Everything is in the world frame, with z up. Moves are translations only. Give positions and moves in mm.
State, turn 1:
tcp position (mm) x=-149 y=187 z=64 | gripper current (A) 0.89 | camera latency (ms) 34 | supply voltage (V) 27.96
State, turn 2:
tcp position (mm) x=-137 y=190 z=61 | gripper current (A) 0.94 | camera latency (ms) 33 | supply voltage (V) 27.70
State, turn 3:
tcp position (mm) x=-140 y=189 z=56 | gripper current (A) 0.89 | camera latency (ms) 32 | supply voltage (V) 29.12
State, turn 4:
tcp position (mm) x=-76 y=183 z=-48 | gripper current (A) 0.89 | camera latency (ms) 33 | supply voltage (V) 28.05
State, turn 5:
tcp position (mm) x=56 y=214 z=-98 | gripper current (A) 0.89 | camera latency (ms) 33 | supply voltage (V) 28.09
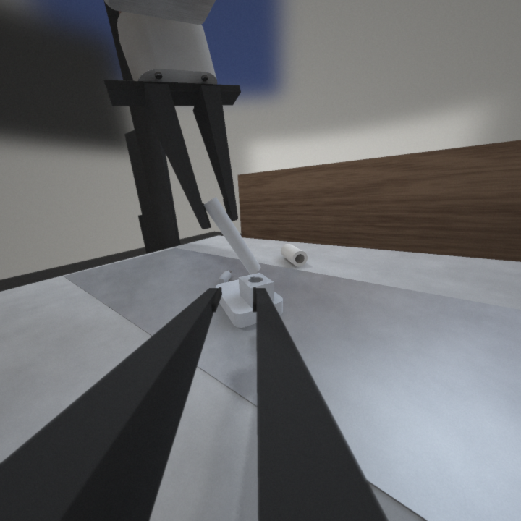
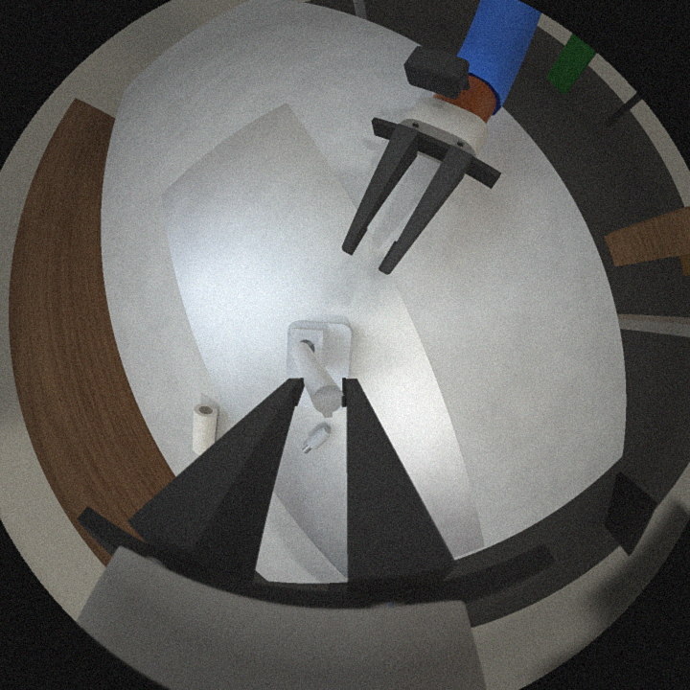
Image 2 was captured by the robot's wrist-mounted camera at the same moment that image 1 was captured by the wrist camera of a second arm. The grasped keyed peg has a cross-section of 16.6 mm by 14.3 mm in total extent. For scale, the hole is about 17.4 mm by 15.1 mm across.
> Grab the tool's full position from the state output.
x=56 y=214 z=-98
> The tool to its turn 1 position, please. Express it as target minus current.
x=-205 y=-27 z=162
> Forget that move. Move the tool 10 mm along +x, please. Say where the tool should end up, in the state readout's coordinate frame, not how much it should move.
x=66 y=214 z=-98
